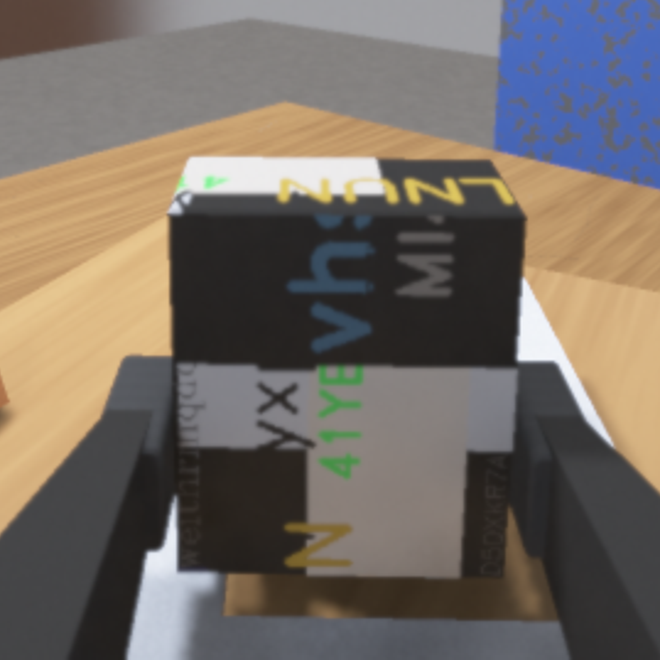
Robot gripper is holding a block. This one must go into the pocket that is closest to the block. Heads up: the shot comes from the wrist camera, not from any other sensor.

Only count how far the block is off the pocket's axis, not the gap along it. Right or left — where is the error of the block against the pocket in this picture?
Left

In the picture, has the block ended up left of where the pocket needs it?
Yes

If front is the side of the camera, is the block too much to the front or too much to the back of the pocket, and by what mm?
Too much to the front, 5 mm.
